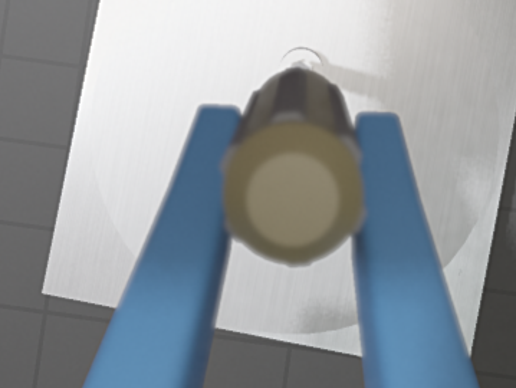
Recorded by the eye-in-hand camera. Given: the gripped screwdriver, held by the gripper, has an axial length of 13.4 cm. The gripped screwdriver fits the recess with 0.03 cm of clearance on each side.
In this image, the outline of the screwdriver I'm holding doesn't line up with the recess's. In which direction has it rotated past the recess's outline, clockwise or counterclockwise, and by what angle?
Counterclockwise, 8°.
